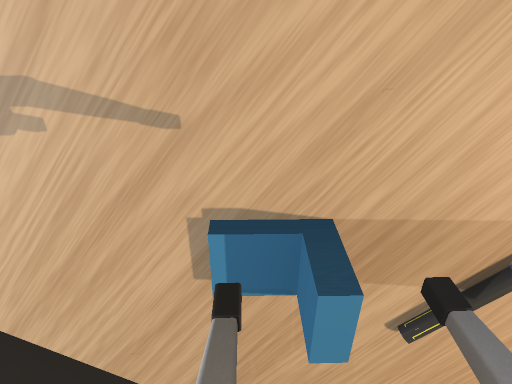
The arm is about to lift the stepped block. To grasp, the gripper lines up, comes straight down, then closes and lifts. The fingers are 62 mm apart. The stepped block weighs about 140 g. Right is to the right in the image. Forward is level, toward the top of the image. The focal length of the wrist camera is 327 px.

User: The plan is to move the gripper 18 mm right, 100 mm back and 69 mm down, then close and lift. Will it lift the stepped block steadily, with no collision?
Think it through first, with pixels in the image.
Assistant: Open fingertips: (273, 320) and (364, 317)
Their height above the table: 42 mm
Way in: clear.
The fingers overlap it by 29 mm from their tips.
Width at the pads: 23 mm
Once gripped, the pads press on it head-on.
Weight: about 140 g
Center of mass: (294, 274), 29 mm horizontally from the middle of where it's gripped
The pads can hold that.
Answer: Yes.
